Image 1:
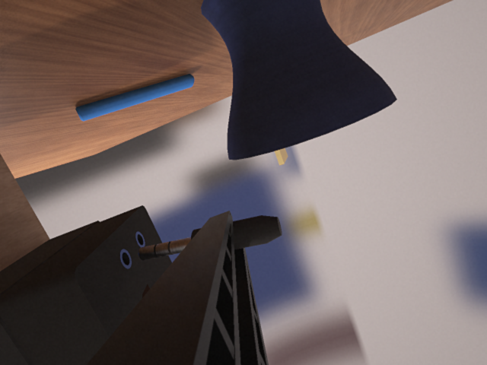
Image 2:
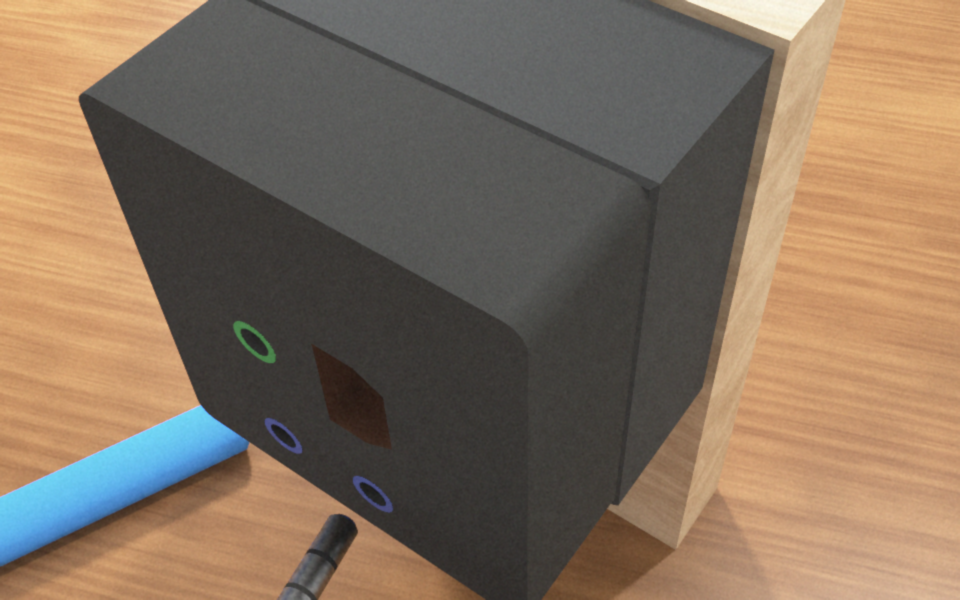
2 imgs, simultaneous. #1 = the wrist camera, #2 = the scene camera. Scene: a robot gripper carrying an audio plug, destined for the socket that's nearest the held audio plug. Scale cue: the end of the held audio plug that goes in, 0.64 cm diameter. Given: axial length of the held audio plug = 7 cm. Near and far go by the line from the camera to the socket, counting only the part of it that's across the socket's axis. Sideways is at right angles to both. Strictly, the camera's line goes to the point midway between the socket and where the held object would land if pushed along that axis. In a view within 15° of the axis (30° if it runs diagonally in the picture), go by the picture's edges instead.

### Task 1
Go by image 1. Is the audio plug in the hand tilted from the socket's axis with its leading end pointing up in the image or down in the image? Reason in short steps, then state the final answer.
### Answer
Leading end at (141, 254)
50 mm back along its center line: (237, 234)
If it were straight, that would be at (235, 217)
The difference has a component of 15.8 px down in the image
At about 2.14 px/mm, that's 15.8 / 2.14 = 7.4 mm
Its tail end leans asin(7.4 / 50) = 9° that way, so its leading end points up in the image
Answer: up

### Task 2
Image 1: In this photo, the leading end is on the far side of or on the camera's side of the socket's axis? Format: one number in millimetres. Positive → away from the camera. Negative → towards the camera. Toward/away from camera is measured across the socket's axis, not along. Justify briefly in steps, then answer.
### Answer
Image 1: leading end at (141, 254), socket at (125, 258)
Image 2: leading end at (345, 521), socket at (372, 494)
Let g be the gap along the axis, d the offset away from image 1's camera, and s the offset downward in image 1
s ≈ 0.5 mm
In image 1 it looks 7.0 mm out along the axis: 0.89 g + 0.46 d = 7.0
In image 2 it looks -0.5 mm across the axis (right is positive): -1.0 d - 0.09 s = -0.5
Solving: g = 7.6 mm, d = 0.5 mm
Answer: 0.5

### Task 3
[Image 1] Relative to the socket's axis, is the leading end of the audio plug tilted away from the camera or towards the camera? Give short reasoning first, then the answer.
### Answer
If it were straight, the audio plug would be seen about 65° from end-on
It's seen about 56° from end-on
Its tail end leans 65 - 56 = 9° towards the camera, so its leading end points away from the camera
Answer: away

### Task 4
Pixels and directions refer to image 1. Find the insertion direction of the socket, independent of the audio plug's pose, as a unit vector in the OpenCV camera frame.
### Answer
[-0.93, 0.36, 0.03]

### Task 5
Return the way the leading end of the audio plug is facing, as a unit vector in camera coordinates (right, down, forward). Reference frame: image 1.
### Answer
[-0.95, 0.23, 0.21]

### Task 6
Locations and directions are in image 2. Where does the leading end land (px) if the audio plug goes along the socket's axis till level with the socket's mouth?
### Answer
(371, 491)

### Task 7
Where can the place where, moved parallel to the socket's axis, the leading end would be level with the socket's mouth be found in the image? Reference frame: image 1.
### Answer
(126, 259)
